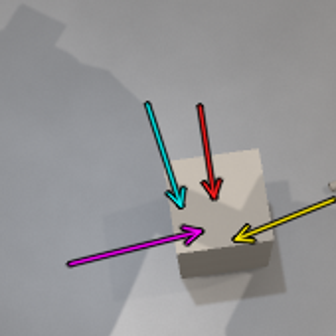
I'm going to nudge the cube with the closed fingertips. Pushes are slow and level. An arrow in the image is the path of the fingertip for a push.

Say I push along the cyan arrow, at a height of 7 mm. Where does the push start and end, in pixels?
From (147, 103) to (180, 205)

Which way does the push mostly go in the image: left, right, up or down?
down

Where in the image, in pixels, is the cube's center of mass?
(218, 216)

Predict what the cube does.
It slides, and turns counterclockwise by about 45° (seen from above).
